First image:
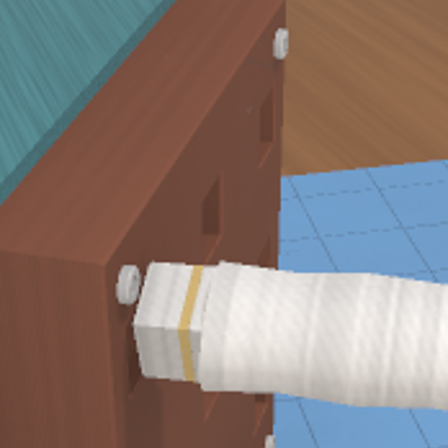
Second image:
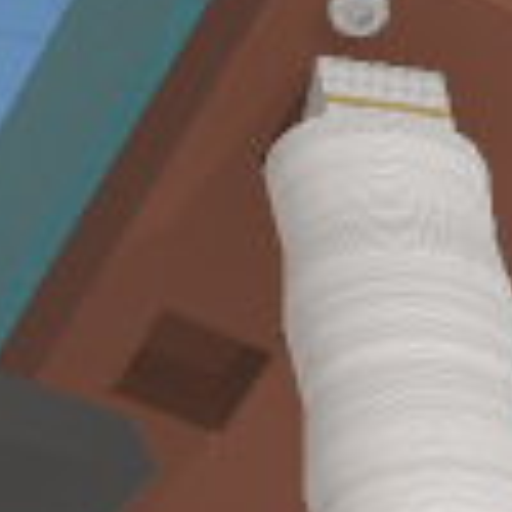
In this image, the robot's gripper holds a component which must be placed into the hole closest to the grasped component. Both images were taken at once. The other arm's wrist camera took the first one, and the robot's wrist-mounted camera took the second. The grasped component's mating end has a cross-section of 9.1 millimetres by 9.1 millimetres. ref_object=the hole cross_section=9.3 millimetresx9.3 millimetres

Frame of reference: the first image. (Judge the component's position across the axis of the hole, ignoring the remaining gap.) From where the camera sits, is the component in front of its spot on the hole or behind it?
in front
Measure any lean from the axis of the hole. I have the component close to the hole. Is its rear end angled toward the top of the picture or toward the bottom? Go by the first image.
Top
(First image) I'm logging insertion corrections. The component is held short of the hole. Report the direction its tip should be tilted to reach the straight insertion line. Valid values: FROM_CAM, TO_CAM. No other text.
FROM_CAM
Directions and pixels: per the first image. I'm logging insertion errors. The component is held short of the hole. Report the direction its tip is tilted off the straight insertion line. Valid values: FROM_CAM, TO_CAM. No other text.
TO_CAM
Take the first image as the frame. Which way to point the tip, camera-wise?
Away from the camera.
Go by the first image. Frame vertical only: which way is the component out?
Toward the top
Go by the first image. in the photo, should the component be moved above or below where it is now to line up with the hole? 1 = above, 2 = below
2
